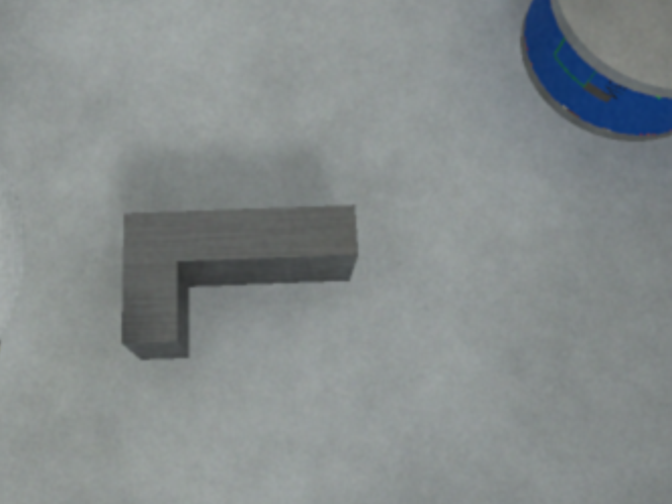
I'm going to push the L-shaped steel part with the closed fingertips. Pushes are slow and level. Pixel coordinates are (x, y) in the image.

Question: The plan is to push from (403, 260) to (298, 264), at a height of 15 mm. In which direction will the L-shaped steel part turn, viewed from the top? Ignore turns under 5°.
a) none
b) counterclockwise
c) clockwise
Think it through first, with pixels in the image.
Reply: In the image, it goes mostly left.
The center of mass is at (221, 265).
The push's line passes through the center of mass.
Pushing left, through the center of mass, slides it with almost no turn.
Answer: a
